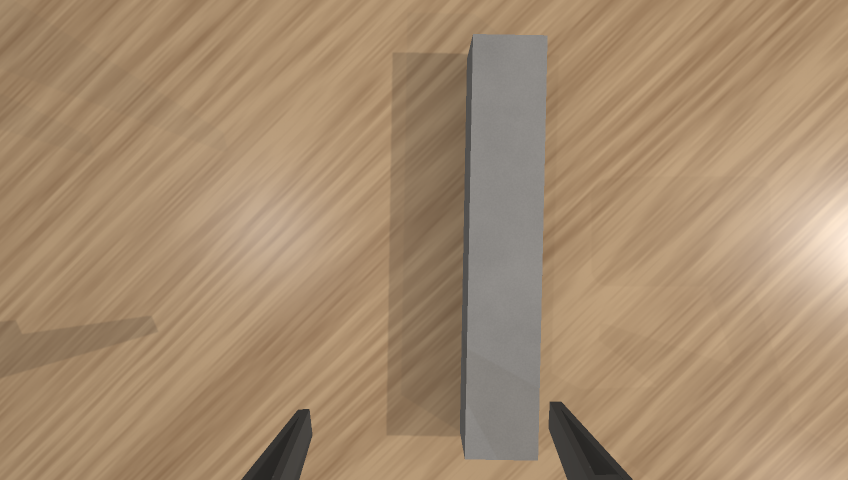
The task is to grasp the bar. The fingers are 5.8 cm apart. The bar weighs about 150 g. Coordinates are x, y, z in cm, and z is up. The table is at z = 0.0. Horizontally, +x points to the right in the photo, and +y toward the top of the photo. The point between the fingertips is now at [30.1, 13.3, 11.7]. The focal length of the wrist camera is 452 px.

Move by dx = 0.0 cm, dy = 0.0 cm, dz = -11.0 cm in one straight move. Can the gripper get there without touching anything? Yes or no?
No

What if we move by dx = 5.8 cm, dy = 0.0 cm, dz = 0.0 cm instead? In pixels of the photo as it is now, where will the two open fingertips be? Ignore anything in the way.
[547, 422] and [786, 414]

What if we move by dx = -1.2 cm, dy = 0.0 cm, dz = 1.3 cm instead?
[239, 446] and [508, 438]
